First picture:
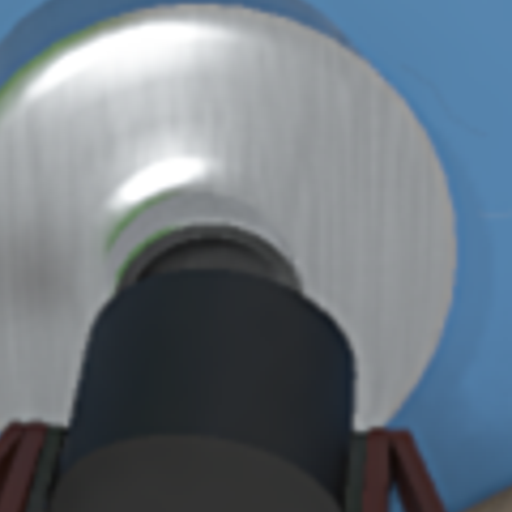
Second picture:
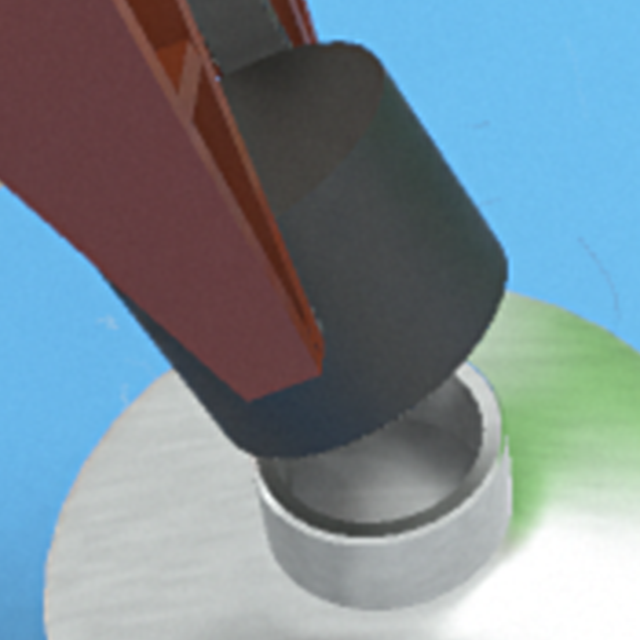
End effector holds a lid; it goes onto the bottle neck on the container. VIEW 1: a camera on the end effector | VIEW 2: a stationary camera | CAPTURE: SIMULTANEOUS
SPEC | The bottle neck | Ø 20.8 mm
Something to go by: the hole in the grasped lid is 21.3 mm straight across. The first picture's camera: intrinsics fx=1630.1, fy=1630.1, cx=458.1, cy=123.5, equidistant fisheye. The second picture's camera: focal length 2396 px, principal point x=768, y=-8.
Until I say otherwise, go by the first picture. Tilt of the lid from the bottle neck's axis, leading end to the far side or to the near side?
near side
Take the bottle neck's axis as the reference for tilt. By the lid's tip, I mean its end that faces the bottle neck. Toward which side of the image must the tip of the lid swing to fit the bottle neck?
Left
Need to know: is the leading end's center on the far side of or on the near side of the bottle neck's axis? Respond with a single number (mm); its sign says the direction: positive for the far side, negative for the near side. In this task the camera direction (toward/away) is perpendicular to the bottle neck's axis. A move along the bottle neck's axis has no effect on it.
0
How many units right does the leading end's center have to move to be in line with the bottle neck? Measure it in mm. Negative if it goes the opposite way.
0
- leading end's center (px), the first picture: x=221, y=364
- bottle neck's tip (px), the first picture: x=208, y=317
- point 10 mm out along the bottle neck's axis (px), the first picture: x=218, y=354
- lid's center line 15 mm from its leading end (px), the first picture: x=204, y=488
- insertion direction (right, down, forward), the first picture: [-0.24, -0.24, 0.94]
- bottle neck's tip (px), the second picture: x=379, y=435
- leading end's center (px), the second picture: x=364, y=337
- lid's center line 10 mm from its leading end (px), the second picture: x=299, y=245
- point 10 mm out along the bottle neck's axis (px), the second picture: x=367, y=357
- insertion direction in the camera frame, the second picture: [-0.02, 0.74, 0.67]
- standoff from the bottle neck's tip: 13 mm
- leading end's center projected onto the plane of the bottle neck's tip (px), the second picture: x=379, y=435
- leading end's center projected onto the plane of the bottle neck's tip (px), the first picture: x=208, y=317
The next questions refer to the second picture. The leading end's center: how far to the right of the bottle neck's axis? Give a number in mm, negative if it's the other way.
0
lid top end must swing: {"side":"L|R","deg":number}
{"side":"R","deg":23}
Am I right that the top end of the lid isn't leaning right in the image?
Yes
